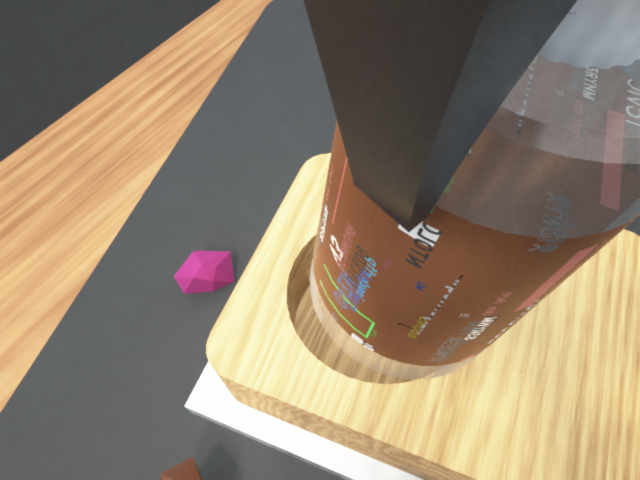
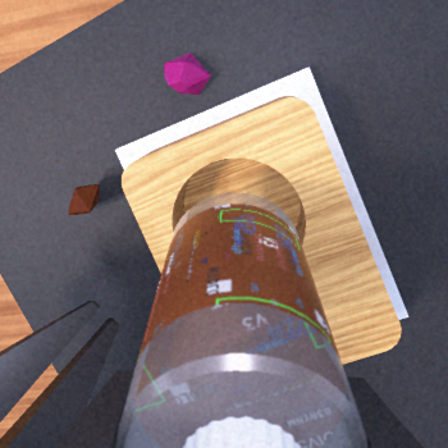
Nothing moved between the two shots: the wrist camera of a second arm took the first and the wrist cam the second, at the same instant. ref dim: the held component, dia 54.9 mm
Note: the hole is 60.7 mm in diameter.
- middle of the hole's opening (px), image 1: (380, 289)
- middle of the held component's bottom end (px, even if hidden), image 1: (402, 287)
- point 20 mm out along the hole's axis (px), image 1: (384, 256)
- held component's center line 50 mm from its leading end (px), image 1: (462, 178)
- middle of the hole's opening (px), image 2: (237, 223)
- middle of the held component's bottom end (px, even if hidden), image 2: (235, 250)
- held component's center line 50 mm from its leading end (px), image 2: (237, 336)
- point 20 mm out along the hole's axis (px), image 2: (234, 240)
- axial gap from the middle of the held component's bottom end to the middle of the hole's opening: 11.7 mm
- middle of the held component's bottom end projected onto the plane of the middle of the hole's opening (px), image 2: (237, 240)
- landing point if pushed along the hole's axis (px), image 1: (399, 305)
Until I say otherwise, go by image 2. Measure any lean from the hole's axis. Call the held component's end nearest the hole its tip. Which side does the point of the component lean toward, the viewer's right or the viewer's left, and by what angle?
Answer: The viewer's left, 6.3°
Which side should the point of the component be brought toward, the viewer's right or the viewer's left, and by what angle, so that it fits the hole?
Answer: The viewer's right, 6.3°
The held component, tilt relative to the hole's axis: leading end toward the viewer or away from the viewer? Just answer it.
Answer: toward
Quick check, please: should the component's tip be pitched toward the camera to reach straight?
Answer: No
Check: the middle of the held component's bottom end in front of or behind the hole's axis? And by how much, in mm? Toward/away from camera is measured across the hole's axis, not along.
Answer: behind, 7.7 mm
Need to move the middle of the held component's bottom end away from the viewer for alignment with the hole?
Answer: no
